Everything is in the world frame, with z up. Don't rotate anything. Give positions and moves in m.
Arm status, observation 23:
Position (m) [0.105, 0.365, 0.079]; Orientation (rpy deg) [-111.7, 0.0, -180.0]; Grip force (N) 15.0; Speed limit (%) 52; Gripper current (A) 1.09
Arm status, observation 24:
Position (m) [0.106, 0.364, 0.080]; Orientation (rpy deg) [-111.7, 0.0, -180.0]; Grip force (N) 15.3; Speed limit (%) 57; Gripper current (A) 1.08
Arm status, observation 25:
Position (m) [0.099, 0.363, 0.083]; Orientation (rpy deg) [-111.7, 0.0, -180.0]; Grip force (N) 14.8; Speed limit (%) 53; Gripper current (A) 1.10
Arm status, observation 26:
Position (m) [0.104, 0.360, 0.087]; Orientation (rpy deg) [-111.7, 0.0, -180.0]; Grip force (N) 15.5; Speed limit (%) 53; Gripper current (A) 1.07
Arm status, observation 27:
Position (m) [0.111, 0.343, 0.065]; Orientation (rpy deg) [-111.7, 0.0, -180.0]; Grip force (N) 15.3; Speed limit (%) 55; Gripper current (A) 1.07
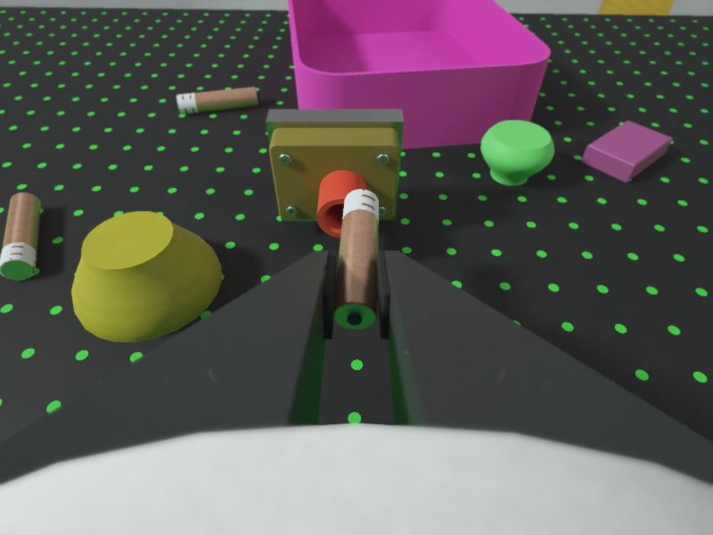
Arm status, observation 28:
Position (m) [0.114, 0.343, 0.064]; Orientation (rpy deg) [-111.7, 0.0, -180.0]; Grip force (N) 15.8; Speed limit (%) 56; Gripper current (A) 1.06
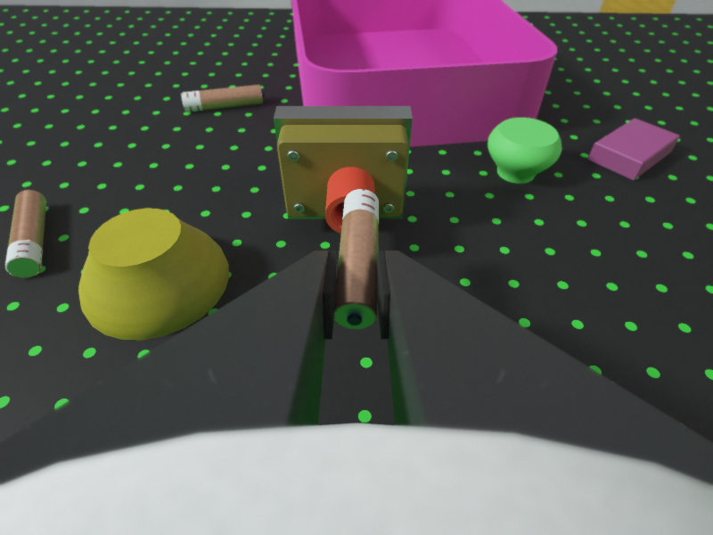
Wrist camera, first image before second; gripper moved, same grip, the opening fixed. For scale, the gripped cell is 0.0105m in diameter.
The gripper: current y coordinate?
0.343

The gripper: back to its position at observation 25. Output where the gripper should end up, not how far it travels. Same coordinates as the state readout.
[0.099, 0.363, 0.083]
